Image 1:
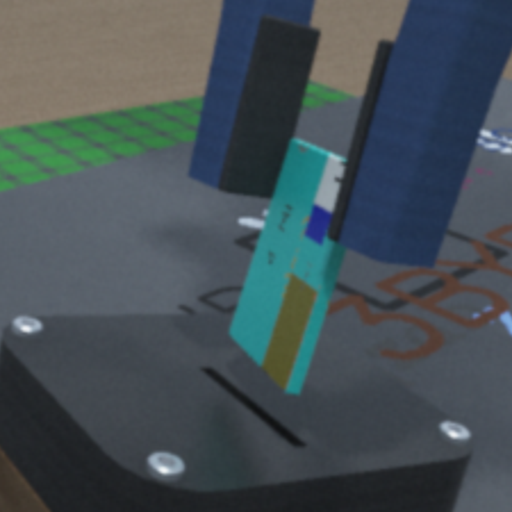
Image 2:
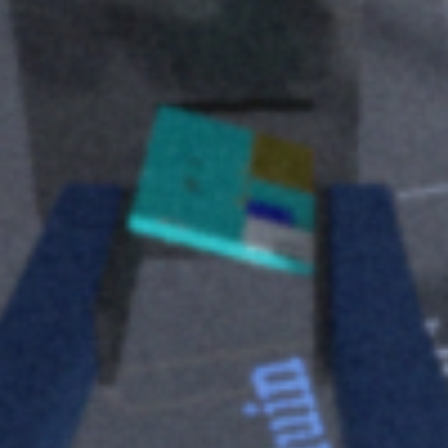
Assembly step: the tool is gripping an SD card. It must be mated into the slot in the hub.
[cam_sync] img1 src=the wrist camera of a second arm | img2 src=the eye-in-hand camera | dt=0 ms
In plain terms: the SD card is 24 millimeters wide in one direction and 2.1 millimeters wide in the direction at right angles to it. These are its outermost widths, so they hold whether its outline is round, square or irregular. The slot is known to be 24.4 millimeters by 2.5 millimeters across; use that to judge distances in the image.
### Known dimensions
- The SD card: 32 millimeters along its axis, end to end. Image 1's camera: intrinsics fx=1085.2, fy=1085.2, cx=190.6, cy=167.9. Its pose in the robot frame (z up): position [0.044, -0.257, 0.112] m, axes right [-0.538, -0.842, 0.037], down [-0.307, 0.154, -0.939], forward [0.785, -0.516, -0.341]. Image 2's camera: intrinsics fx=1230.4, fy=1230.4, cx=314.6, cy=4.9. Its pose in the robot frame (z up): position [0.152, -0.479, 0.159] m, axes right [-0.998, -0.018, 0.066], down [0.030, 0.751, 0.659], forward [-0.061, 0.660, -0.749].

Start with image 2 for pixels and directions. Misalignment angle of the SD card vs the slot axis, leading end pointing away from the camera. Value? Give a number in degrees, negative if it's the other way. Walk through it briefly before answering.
Leading end at (234, 131)
30 mm back along its center line: (223, 238)
If it were straight, that would be at (237, 261)
The difference has a component of 22.6 px closer to the camera
At about 6.15 px/mm, that's 22.6 / 6.15 = 3.7 mm
Its rear end leans asin(3.7 / 30) = 7° that way, so its leading end points farther from the camera
Answer: 7
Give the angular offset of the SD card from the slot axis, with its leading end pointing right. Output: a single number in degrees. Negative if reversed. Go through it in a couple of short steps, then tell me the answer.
Leading end at (234, 131)
30 mm back along its center line: (223, 238)
If it were straight, that would be at (237, 261)
The difference has a component of 13.7 px left
At about 7.82 px/mm, that's 13.7 / 7.82 = 1.8 mm
Its rear end leans asin(1.8 / 30) = 3° that way, so its leading end points right
Answer: 3
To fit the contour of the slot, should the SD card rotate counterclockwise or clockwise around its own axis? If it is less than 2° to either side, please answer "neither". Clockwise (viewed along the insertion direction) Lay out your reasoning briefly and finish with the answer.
Across its leading end, its midline runs from (157, 109) to (310, 152)
Matched to the slot, that would run from (154, 132) to (314, 130)
So it's rolled about 18° clockwise
Answer: Counterclockwise
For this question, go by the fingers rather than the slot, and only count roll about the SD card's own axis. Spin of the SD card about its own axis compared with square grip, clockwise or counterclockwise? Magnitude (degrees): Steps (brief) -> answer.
Across its leading end, its midline runs from (157, 109) to (310, 152)
Square in the fingers, that would run from (154, 131) to (314, 131)
So it's rolled about 18° clockwise
Answer: 18° clockwise
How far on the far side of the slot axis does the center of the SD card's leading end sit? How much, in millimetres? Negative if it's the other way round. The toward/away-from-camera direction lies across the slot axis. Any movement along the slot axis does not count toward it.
0.1
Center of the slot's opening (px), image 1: (250, 404)
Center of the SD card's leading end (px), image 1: (261, 363)
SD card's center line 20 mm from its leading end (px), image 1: (303, 233)
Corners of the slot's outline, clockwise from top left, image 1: (198, 367), (211, 366), (308, 446), (295, 447)
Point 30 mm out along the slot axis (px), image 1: (301, 212)
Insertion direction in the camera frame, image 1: [-0.23, 0.95, 0.21]
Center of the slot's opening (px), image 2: (234, 106)
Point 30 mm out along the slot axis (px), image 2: (236, 228)
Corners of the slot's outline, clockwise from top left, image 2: (154, 102), (312, 97), (312, 110), (155, 116)
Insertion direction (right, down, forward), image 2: [-0.07, -0.47, 0.88]
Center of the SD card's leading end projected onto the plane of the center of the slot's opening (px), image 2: (234, 107)
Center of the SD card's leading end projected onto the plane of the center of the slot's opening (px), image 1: (250, 404)
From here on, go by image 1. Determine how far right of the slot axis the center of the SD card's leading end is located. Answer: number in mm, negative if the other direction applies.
-0.1
